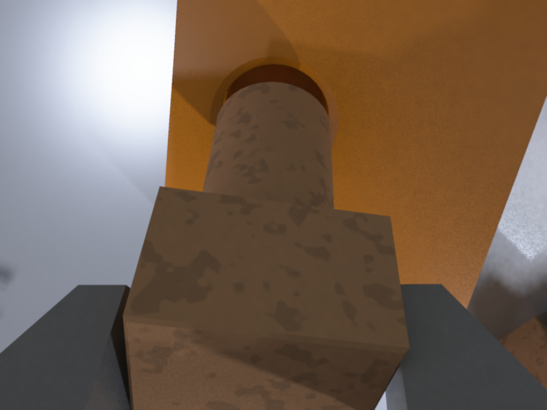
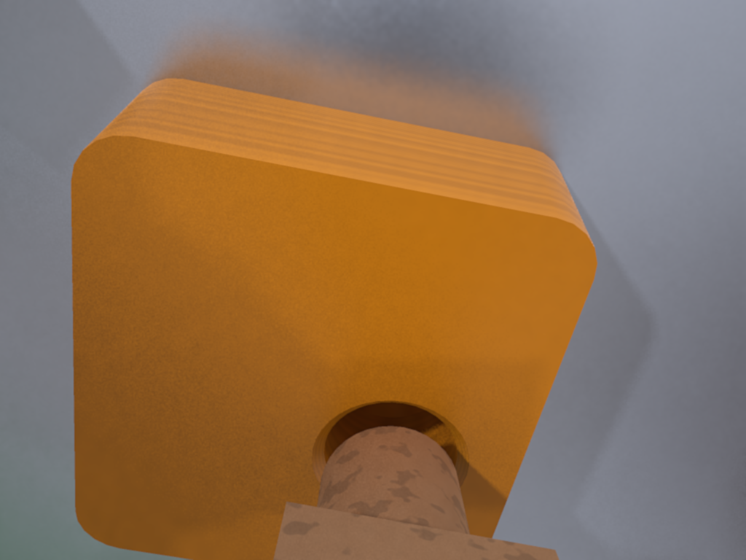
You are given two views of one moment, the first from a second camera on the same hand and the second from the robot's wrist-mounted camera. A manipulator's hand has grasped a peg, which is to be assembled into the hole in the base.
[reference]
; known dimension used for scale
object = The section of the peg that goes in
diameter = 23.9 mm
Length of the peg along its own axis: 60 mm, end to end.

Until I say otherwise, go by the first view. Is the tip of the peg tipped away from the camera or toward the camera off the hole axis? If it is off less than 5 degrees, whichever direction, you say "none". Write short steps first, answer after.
If it were straight, the peg would be seen about 19° from end-on
It's seen about 36° from end-on
Its tail end leans 36 - 19 = 17° away from the camera, so its tip points toward the camera
So: toward
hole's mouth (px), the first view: (274, 121)
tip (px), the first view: (273, 131)
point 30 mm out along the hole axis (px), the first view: (269, 176)
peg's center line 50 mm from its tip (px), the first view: (257, 338)
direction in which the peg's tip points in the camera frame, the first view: [0.04, -0.70, 0.72]
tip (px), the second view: (389, 490)
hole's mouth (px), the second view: (390, 462)
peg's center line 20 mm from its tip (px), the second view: (391, 557)
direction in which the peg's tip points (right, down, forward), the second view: [0.00, -0.23, 0.97]
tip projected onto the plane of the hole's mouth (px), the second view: (390, 462)
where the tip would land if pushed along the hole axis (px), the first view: (274, 121)
